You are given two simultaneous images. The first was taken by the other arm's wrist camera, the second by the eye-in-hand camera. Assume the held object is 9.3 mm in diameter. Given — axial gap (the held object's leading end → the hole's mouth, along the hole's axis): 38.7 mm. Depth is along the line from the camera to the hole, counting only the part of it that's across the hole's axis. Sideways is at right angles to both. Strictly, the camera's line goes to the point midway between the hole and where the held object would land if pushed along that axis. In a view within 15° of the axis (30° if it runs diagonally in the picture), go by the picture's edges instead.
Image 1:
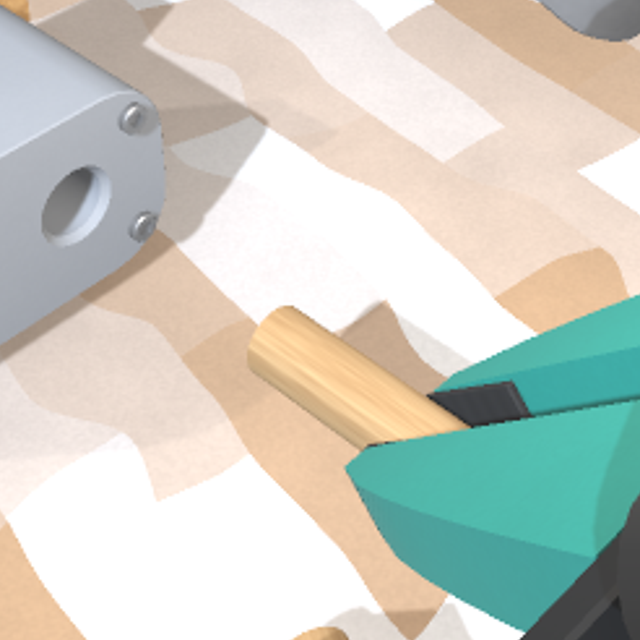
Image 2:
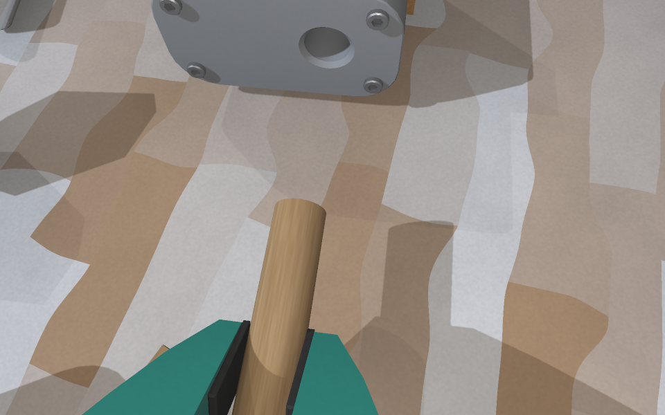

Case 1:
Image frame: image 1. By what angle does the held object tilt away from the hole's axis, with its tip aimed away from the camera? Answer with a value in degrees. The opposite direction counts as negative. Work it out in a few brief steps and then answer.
If it were straight, the held object would be seen about 57° from end-on
It's seen about 57° from end-on
Its back end leans 57 - 57 = 0°
Final answer: 0
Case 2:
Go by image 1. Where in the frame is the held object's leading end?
(274, 339)
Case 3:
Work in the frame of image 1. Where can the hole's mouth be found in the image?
(76, 206)
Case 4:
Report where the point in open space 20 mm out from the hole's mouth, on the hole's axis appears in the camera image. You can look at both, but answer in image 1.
(171, 273)
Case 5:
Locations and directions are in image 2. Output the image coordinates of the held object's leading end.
(300, 210)
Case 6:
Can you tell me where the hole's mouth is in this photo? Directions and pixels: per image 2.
(326, 48)
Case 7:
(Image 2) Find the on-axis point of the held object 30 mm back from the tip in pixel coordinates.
(268, 385)
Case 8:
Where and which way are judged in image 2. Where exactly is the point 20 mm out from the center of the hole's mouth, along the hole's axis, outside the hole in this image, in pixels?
(312, 125)
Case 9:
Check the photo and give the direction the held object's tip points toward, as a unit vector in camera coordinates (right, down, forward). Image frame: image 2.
[0.14, -0.89, 0.44]
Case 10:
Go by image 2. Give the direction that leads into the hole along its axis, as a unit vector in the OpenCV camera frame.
[0.14, -0.89, 0.44]
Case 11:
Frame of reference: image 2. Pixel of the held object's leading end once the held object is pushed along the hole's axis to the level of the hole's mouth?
(329, 48)
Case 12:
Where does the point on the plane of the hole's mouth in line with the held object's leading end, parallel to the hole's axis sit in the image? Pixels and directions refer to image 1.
(80, 202)
